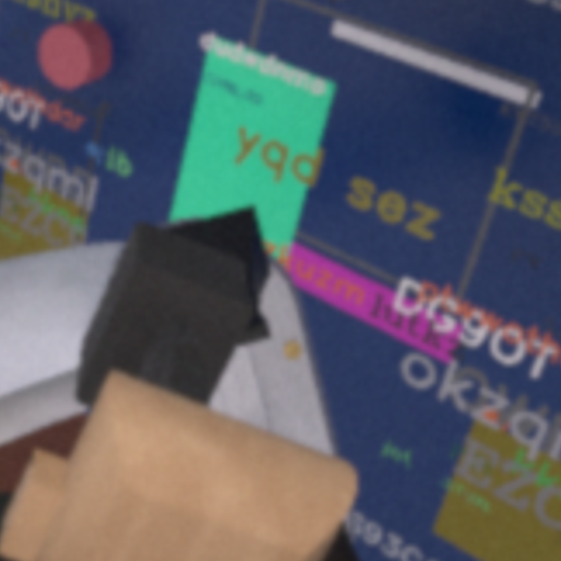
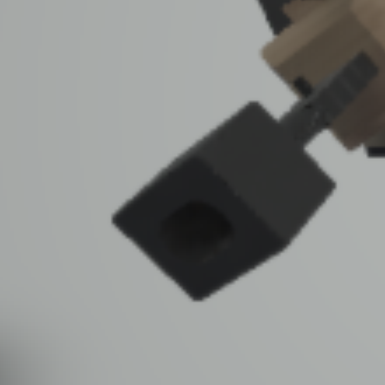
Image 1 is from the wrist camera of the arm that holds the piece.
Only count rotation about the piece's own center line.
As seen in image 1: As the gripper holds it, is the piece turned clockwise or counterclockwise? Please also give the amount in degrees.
Clockwise, 24 degrees
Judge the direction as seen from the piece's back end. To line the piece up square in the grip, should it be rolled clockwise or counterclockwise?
Counterclockwise
